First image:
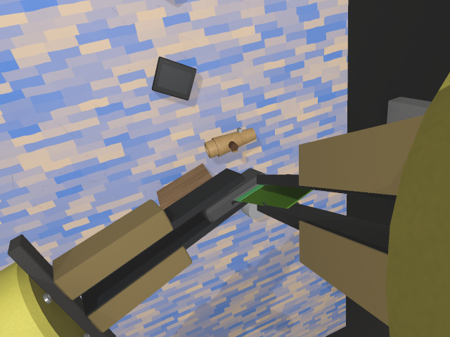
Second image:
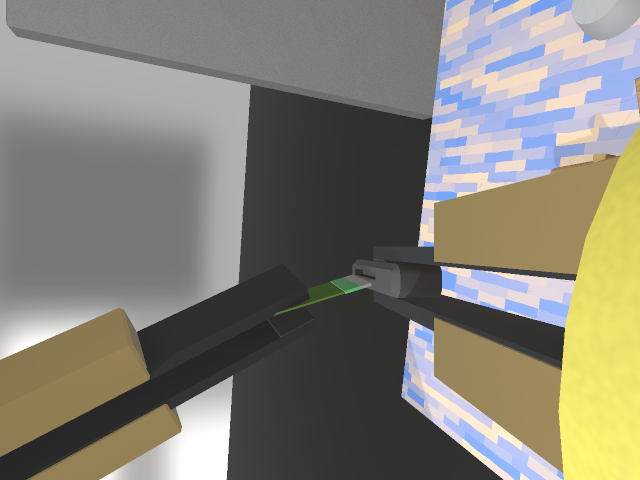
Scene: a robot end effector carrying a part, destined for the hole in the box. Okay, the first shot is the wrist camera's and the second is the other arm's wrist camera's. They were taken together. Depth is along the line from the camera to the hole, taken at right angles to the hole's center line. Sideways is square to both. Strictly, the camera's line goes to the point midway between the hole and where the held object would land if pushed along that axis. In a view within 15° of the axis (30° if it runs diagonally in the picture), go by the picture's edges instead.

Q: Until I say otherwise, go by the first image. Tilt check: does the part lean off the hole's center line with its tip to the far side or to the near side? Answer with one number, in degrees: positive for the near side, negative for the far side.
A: -12

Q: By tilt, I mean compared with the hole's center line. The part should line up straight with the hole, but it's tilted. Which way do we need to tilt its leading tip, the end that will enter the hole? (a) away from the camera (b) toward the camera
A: b

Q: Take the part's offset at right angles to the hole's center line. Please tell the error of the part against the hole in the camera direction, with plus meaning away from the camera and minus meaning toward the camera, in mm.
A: -1.6 mm

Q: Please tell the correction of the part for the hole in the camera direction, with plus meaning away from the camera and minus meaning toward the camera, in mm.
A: +1.6 mm

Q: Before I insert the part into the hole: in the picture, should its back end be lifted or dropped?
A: Dropped

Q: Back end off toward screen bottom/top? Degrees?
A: Toward screen top, 10°

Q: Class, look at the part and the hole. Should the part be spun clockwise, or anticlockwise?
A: anticlockwise

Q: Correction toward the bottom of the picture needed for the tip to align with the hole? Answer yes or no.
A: yes

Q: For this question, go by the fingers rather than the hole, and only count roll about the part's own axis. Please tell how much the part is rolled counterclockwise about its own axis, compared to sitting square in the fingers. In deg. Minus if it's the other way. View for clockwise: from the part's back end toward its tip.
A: 28
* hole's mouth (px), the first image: (248, 192)
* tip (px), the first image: (248, 189)
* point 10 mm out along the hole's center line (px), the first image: (257, 197)
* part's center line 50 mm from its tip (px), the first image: (300, 195)
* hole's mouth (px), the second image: (363, 273)
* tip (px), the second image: (361, 279)
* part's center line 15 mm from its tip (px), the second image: (324, 290)
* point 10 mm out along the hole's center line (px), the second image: (338, 273)
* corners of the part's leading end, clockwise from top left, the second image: (352, 274), (370, 282), (371, 285), (353, 276)
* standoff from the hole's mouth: 0.7 mm
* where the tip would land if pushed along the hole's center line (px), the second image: (363, 279)
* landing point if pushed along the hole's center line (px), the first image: (248, 189)
